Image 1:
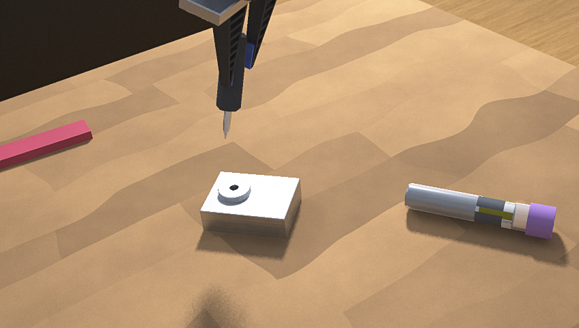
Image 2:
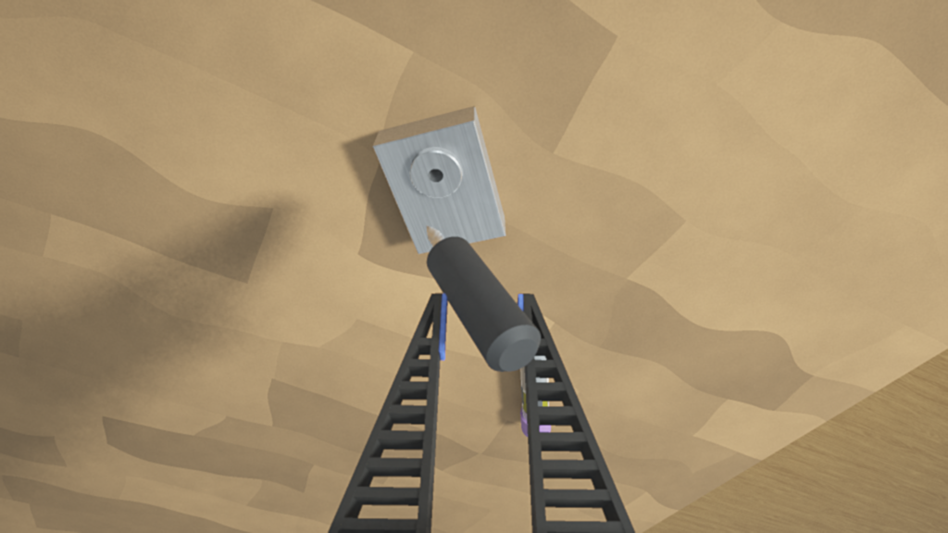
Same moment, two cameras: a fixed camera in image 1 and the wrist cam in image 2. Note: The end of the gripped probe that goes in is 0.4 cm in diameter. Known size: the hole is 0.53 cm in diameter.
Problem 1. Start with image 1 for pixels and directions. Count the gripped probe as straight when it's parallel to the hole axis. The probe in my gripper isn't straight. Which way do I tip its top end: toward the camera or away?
Toward the camera.
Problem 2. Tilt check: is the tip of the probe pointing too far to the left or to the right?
left
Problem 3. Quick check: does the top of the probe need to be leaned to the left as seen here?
Yes.
